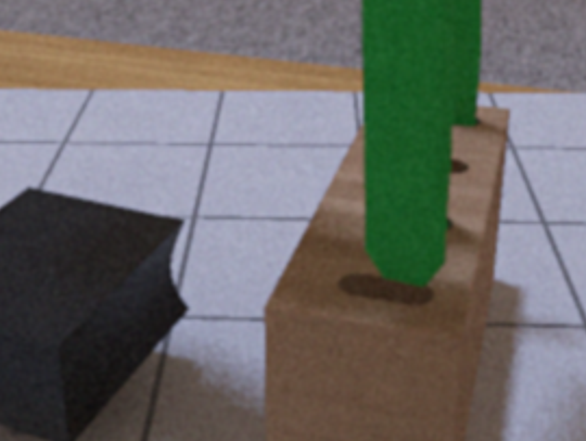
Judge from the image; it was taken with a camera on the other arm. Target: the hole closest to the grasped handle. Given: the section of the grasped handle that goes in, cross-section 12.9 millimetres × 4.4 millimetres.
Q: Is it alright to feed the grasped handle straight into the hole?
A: Not yet. Tilt the grasped handle's top 3° to the right and 3° toward the viewer, pivoting on its bottom. Roll it 14° anticlockwise, as seen from its top. Shift the grasped handle 0.0028 m to the left and 0.0015 m away from the viewer. Then push it straight in.
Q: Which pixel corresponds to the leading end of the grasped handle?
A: [404, 278]
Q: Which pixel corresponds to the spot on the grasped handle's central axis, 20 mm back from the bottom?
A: [404, 158]
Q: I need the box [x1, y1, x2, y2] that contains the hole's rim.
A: [337, 273, 434, 305]
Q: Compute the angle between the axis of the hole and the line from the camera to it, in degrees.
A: 57
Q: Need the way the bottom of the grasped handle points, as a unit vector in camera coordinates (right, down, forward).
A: [0.06, 0.93, 0.36]
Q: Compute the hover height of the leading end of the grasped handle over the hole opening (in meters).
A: 0.0032
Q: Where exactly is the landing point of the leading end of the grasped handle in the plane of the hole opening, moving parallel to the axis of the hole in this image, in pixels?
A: [403, 295]
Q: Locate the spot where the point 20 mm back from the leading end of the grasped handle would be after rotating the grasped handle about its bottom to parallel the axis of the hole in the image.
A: [411, 161]
